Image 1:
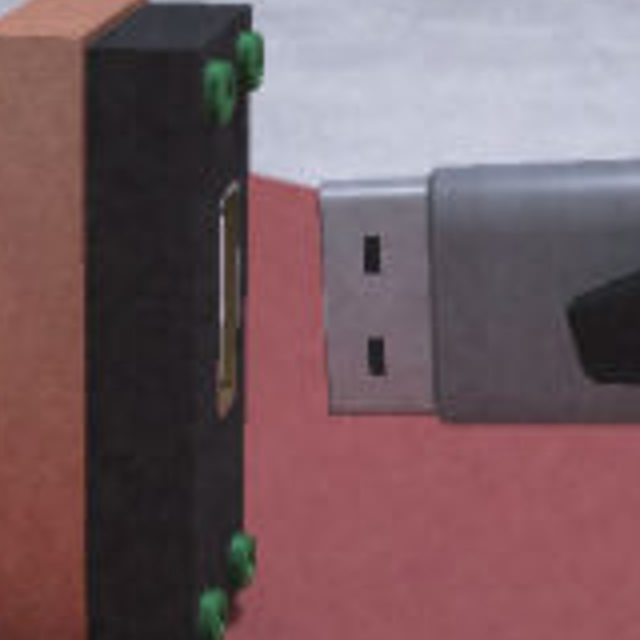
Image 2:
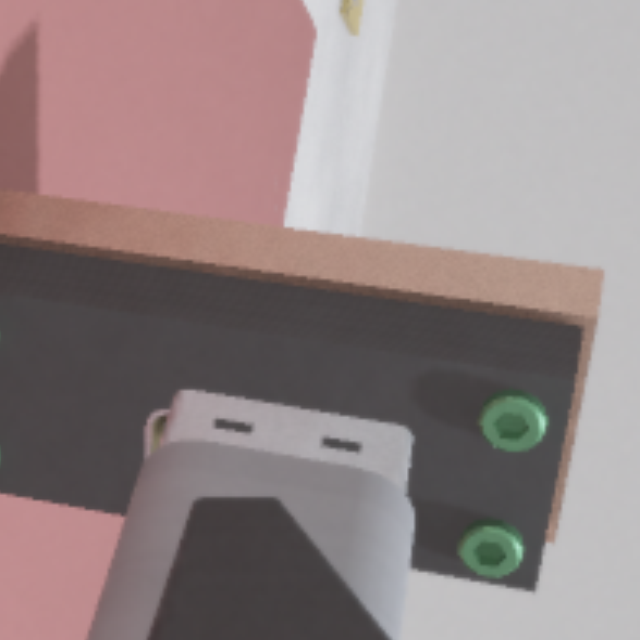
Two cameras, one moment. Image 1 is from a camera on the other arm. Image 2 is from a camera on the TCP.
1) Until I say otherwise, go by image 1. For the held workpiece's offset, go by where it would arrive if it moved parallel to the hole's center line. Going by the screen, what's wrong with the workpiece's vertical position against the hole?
It's high

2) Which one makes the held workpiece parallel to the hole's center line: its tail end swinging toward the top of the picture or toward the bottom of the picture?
Down

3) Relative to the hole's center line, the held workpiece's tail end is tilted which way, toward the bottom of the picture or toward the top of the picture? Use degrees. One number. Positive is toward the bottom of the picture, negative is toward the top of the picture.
-6

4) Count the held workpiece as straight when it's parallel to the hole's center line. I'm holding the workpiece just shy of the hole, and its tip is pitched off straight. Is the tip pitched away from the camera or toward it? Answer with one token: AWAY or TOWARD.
TOWARD

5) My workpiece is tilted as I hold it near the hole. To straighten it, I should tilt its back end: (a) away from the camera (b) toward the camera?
b

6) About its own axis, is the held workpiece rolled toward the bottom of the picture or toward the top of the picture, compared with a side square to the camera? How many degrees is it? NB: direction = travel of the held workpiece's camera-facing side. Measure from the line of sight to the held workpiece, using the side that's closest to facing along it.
13° down

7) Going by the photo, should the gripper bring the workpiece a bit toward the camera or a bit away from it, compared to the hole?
A bit away from the camera, 13.2 mm.

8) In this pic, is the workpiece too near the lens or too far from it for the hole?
Too near
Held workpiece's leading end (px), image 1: (326, 298)
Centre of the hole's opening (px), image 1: (228, 299)
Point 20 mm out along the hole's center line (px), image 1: (412, 314)
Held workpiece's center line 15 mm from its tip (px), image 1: (477, 295)
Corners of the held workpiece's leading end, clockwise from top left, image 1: (324, 177), (334, 399), (328, 420), (317, 191)
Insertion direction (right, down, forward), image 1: [-0.92, -0.07, 0.39]
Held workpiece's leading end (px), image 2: (288, 435)
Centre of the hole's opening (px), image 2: (259, 461)
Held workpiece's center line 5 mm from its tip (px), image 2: (282, 465)
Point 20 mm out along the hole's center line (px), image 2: (218, 562)
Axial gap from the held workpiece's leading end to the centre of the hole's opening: 12.7 mm
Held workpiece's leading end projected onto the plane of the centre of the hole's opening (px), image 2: (312, 375)
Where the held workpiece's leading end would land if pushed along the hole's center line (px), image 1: (205, 289)
